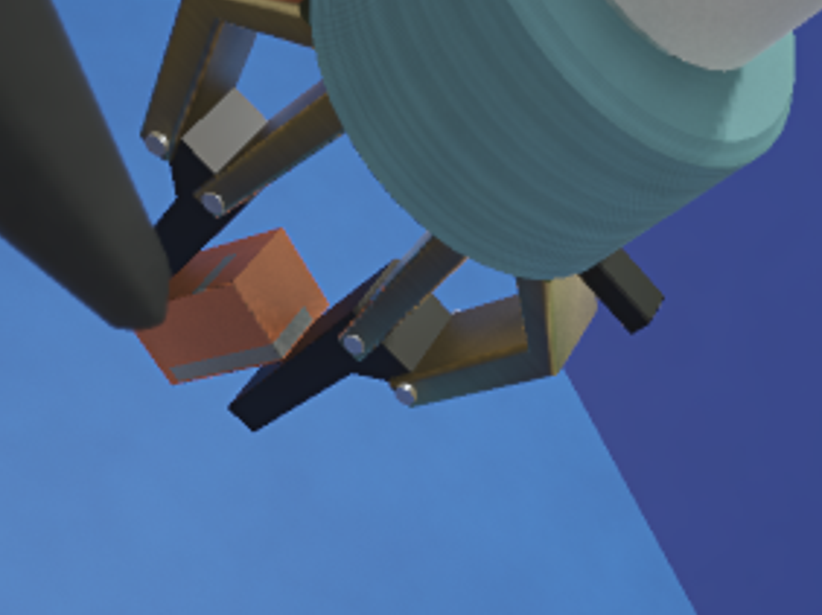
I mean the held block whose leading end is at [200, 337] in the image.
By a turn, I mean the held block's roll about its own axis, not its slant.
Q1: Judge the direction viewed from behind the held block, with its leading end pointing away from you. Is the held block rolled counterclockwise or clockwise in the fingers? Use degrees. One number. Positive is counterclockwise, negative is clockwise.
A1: +19
